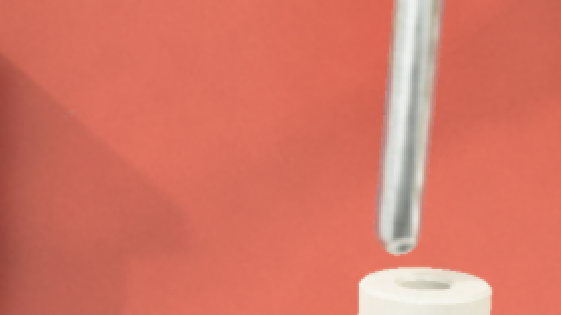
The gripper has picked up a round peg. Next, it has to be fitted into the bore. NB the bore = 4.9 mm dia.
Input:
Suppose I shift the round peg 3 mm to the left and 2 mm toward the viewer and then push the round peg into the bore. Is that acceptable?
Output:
Not yet. That move goes the wrong way. Tilt the round peg's rear end 3 degrees to the left, pivoting on its leading end. Shift the round peg 3 mm to the right and 2 mm toward the viewer. Then push it straight in.
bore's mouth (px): (425, 282)
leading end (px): (396, 253)
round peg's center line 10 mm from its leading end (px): (406, 142)
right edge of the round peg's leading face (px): (407, 254)
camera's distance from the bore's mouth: 11.4 cm
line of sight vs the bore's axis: 76 degrees
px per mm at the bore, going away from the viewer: 2.6
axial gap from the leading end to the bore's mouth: 2 mm
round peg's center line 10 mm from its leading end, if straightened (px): (400, 141)
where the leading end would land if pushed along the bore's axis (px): (395, 277)
